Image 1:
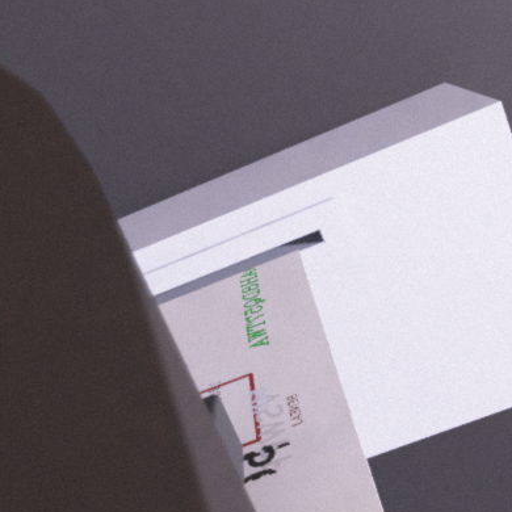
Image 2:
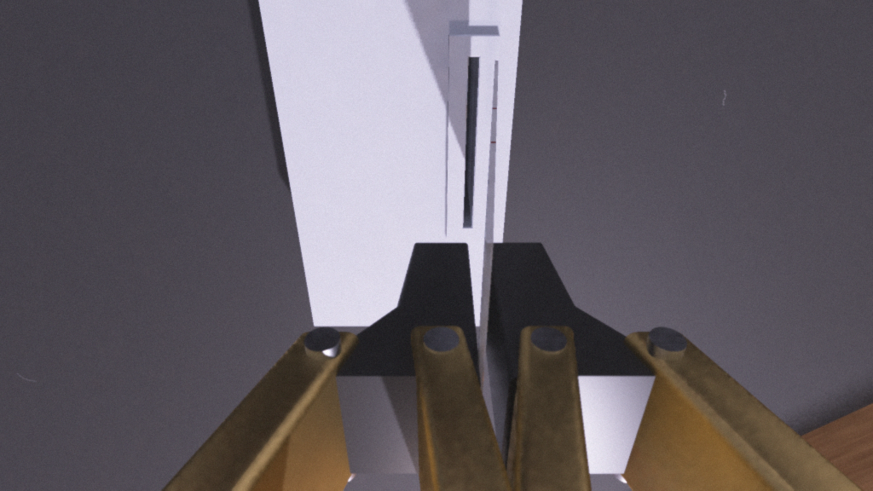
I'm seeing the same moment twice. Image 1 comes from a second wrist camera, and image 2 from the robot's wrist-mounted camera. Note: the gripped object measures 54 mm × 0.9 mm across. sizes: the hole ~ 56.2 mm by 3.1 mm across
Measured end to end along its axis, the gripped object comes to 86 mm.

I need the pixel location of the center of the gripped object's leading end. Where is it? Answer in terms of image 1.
(178, 299)

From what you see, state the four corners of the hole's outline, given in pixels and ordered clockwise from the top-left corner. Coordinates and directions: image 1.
(94, 320), (318, 230), (323, 242), (100, 331)

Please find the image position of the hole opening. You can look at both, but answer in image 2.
(470, 150)

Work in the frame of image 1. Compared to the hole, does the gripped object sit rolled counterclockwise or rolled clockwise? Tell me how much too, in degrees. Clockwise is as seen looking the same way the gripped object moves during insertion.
0 deg

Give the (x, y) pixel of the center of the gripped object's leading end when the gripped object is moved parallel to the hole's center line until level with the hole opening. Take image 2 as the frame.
(485, 137)

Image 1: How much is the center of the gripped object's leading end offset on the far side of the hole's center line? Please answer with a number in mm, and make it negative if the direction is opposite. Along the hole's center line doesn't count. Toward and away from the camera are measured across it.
-2

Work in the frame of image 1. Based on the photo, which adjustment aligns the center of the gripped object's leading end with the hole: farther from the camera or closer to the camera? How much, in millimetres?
2 mm farther

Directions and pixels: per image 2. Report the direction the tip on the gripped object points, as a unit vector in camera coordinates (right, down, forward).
[0.11, -0.53, 0.84]

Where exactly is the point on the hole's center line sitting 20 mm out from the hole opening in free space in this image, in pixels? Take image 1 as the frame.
(205, 313)

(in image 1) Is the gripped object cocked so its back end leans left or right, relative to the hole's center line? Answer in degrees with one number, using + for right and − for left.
3

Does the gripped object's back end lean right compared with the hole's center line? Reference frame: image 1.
yes

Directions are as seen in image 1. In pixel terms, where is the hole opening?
(207, 281)

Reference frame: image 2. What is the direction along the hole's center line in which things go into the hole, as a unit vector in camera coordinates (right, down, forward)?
[0.00, -0.54, 0.84]

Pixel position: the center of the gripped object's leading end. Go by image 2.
(490, 160)

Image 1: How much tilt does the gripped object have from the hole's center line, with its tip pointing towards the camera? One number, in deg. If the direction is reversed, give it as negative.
6

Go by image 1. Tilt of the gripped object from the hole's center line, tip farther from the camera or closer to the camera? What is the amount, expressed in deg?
6 deg closer

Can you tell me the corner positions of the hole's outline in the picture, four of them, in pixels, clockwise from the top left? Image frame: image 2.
(468, 56), (479, 56), (472, 227), (463, 227)

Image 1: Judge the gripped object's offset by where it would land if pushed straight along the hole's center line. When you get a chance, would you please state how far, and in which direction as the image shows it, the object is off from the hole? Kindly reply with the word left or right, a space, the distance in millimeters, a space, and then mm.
left 6 mm

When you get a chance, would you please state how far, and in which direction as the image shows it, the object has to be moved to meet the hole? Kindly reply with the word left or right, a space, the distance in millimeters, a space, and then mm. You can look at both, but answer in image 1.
right 6 mm

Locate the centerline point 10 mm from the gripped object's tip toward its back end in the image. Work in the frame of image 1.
(177, 321)

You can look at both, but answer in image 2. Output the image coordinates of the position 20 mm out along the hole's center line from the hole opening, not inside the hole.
(474, 178)

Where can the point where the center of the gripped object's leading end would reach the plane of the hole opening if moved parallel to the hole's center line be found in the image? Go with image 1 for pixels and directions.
(182, 271)

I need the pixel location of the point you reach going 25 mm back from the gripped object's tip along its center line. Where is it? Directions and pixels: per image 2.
(488, 202)

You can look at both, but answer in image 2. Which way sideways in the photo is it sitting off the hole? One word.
right

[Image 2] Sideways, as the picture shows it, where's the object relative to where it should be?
Too far right
